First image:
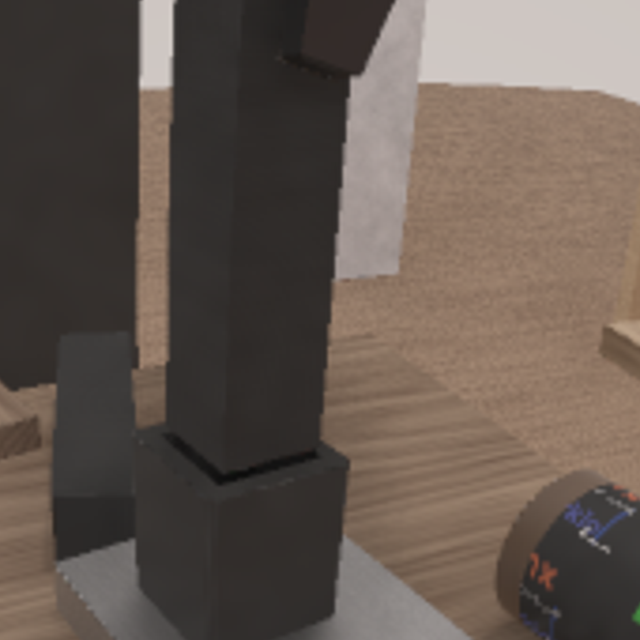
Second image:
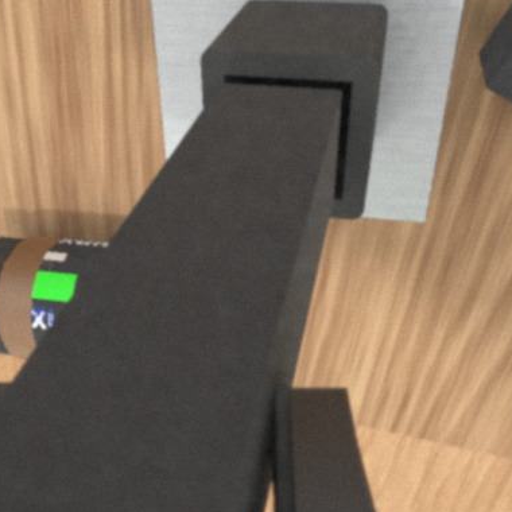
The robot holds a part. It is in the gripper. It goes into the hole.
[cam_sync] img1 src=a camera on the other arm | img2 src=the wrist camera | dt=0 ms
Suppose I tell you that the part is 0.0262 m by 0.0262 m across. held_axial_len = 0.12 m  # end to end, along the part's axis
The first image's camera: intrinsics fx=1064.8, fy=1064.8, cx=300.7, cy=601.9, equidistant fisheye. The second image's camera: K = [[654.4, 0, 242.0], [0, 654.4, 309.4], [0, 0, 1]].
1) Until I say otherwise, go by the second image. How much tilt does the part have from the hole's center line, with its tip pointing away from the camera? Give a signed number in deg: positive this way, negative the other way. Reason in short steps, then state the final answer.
Tip at [280, 142]
50 mm back along its center line: [230, 262]
If it were straight, that would be at [230, 262]
The difference has a component of 0.0 px farther from the camera
At about 4.79 px/mm, that's 0.0 / 4.79 = 0.0 mm
Its back end leans asin(0.0 / 50) = 0° that way
Answer: 0
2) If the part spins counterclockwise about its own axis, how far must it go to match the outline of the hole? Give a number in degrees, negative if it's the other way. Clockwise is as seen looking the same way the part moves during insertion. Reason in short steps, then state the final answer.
Across its tip, its midline runs from [229, 138] to [332, 146]
Matched to the hole, that would run from [229, 138] to [332, 146]
So it's rolled about 0°
Answer: 0
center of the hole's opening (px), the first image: [239, 445]
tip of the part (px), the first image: [242, 440]
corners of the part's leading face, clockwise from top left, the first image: [173, 431], [257, 410], [312, 450], [224, 474]
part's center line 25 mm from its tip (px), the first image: [246, 342]
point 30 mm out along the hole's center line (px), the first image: [244, 327]
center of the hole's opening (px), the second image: [285, 139]
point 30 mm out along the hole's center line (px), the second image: [260, 201]
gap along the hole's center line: 1.8 mm
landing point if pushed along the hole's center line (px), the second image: [281, 139]
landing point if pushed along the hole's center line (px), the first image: [241, 447]
